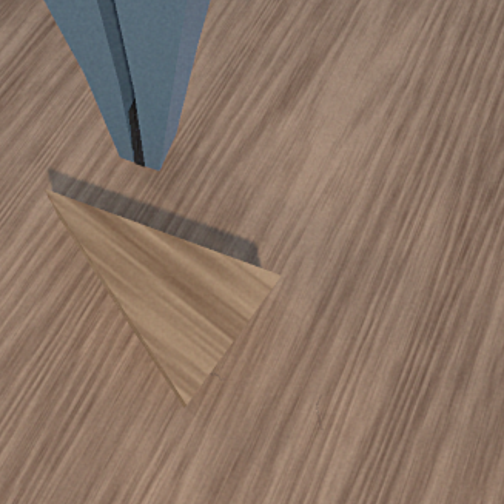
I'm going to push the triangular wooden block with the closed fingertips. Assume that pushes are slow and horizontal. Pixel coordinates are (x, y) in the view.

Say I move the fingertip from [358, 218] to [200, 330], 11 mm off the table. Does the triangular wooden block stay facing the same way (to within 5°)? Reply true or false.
false
